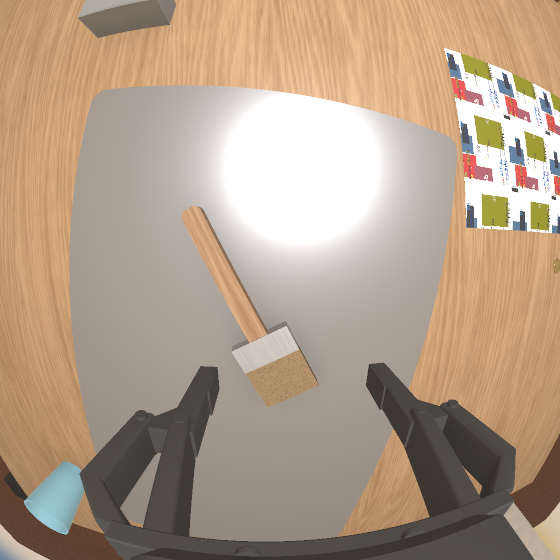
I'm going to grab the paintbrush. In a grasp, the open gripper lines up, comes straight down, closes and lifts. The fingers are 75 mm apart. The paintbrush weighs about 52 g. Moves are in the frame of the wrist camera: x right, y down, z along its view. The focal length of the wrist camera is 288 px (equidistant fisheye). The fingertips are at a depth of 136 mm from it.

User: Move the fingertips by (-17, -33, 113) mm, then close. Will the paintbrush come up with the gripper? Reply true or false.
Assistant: false

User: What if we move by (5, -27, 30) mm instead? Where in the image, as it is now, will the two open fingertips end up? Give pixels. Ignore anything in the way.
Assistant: (236, 317) and (363, 316)
